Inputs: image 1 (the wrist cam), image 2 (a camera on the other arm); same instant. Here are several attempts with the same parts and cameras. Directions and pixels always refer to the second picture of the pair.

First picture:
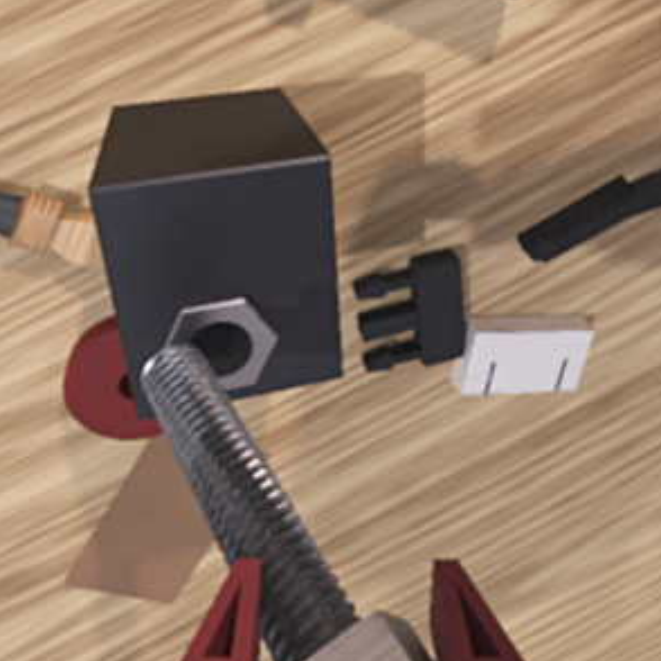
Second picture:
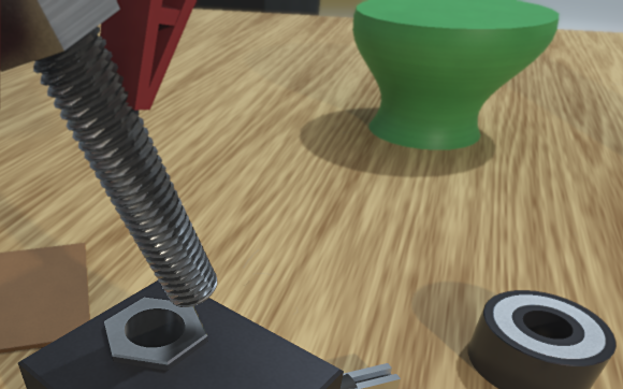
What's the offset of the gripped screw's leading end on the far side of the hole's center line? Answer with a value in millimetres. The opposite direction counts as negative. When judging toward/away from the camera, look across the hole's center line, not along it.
3
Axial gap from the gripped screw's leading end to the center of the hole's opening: 7 mm

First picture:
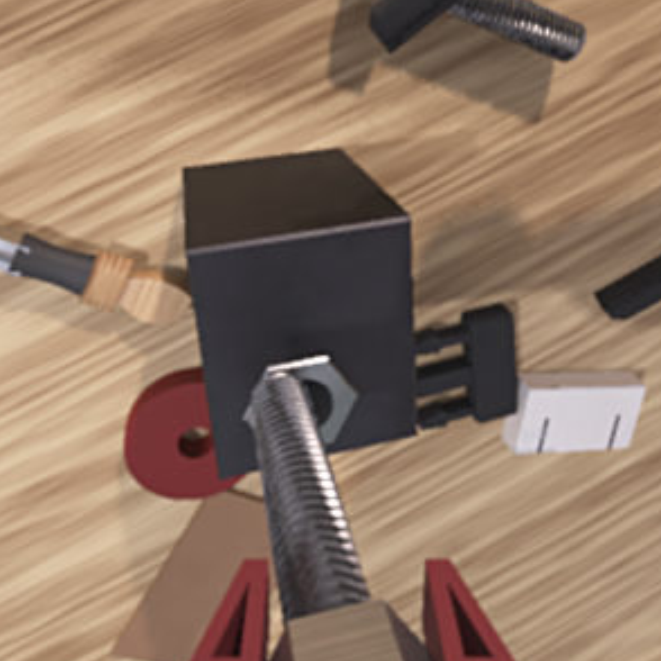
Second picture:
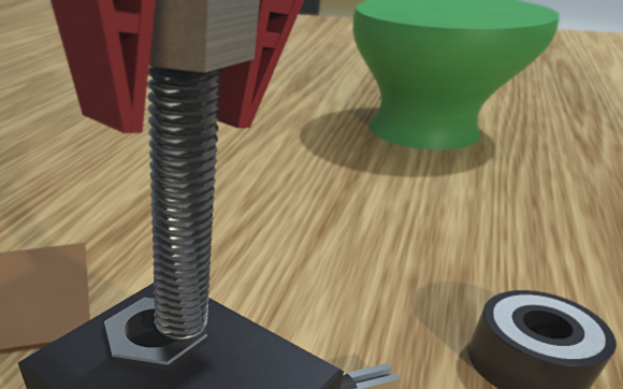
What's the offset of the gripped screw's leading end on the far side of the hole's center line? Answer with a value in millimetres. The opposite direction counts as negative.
0
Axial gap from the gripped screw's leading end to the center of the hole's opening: 1 mm

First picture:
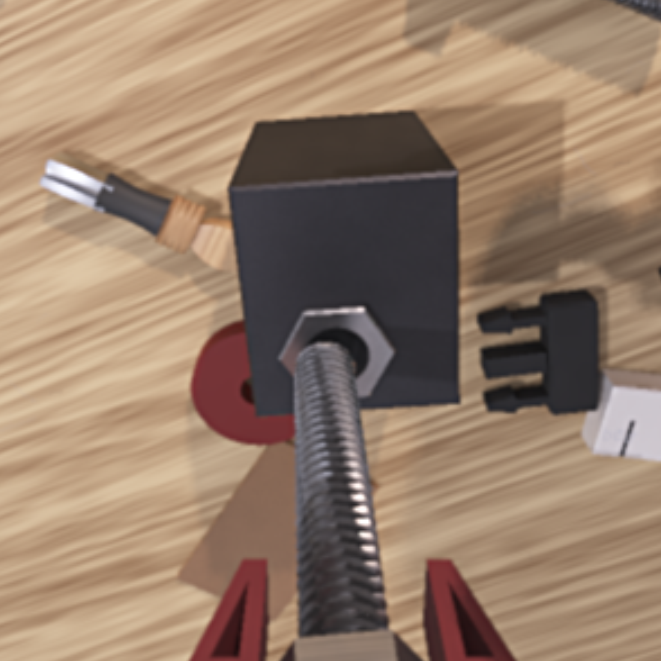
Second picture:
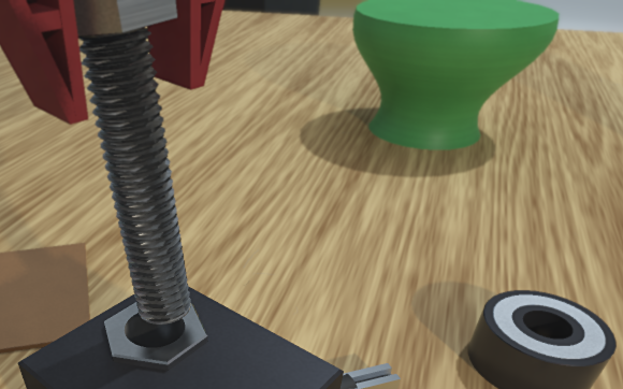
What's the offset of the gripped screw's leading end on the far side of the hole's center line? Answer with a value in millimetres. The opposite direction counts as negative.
1
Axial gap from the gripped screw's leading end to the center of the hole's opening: 4 mm

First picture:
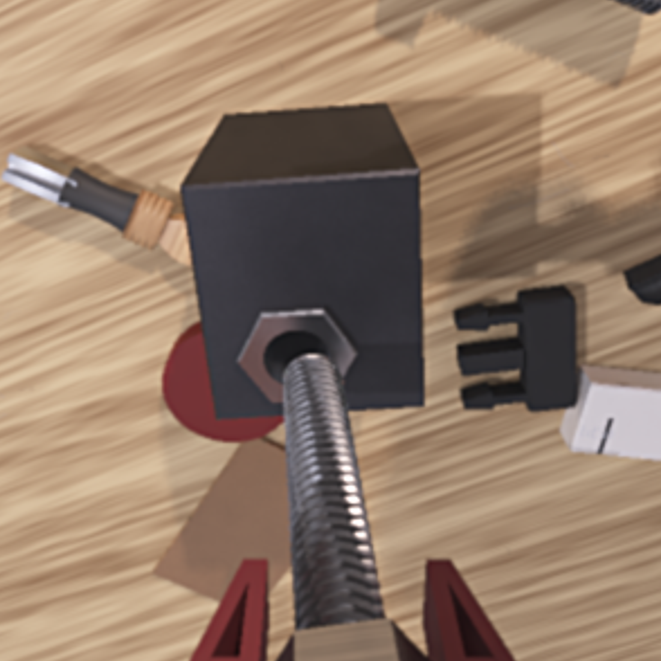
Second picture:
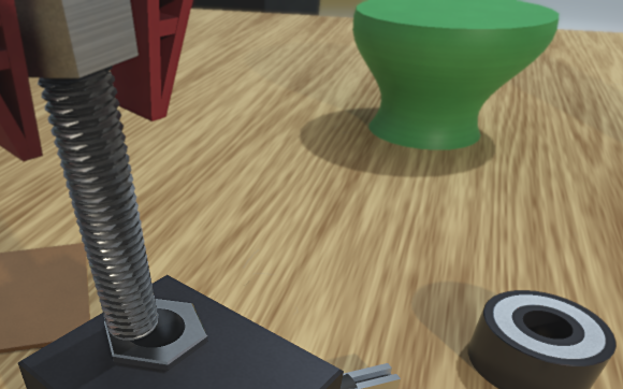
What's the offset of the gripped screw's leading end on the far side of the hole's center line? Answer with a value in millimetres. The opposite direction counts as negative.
2
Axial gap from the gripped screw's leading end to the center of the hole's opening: 1 mm

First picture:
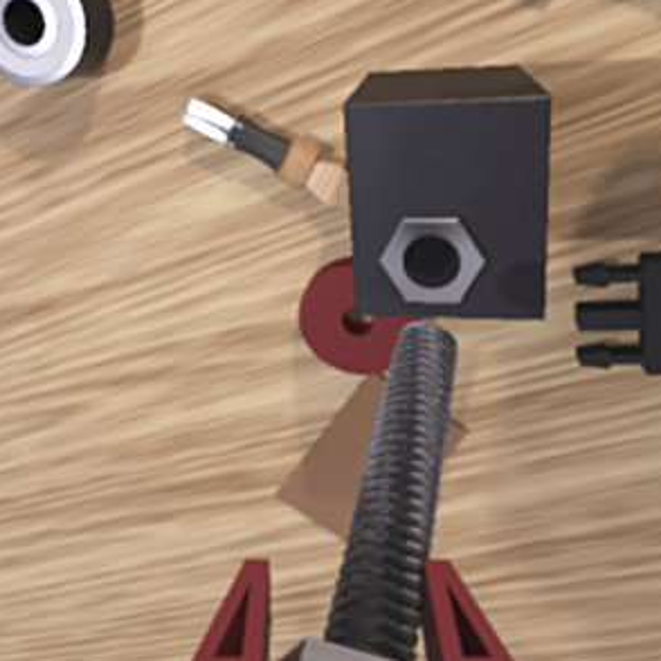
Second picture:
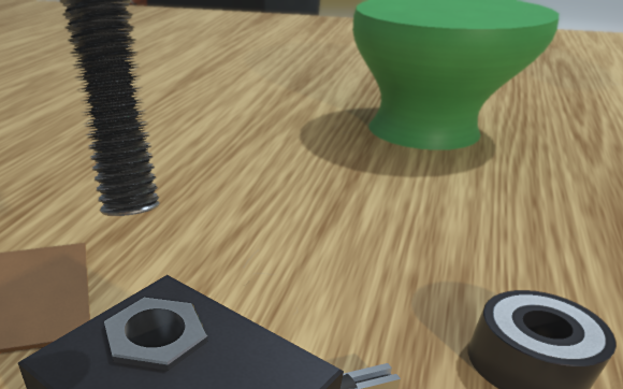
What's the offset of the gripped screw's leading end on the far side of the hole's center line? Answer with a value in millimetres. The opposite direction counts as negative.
4
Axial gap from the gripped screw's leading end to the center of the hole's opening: 27 mm
